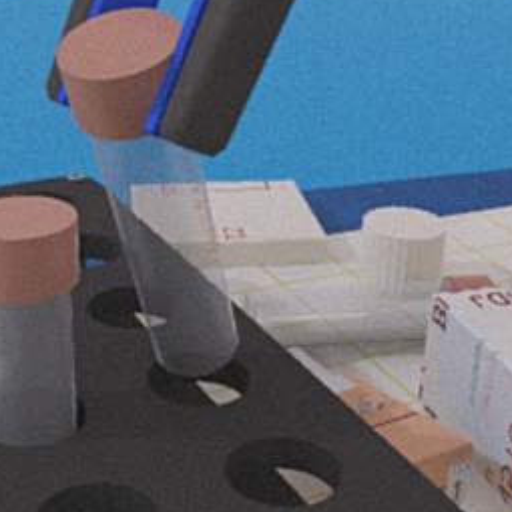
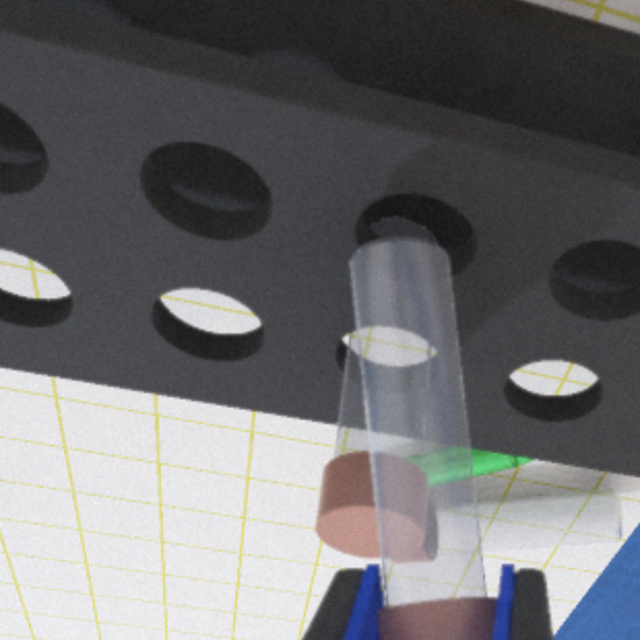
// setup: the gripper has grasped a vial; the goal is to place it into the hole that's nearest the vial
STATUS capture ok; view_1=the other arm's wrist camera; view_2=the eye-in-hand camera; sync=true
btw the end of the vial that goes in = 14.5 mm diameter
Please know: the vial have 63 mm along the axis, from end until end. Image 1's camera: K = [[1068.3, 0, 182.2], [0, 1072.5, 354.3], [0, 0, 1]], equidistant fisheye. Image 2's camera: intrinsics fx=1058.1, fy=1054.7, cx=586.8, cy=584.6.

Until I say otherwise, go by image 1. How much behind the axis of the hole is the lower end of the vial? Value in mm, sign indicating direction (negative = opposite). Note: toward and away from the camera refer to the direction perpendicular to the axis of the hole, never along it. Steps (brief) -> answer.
Image 1: tip at [197, 347], hole at [198, 378]
Image 2: tip at [399, 255], hole at [416, 240]
Let g be the gap along the axis, d the offset away from image 1's camera, and s the offset to the right in image 1
s ≈ -0.2 mm
In image 1 it looks 5.3 mm out along the axis: 0.86 g + 0.51 d = 5.3
In image 2 it looks -2.3 mm across the axis (right is positive): -0.86 d + 0.52 s = -2.3
Solving: g = 4.6 mm, d = 2.6 mm
Final answer: +2.6
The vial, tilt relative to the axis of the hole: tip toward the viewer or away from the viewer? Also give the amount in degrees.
Away, 20°
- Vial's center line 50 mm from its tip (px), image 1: [138, 116]
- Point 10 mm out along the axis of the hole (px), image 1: [199, 327]
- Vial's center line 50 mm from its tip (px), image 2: [435, 587]
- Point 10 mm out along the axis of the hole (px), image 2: [411, 290]
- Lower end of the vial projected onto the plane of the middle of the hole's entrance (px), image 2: [401, 232]
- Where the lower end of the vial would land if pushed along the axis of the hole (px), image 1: [197, 370]
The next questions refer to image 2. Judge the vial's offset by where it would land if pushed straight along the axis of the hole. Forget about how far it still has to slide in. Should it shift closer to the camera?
No
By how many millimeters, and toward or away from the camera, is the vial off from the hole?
1.1 mm toward the camera.
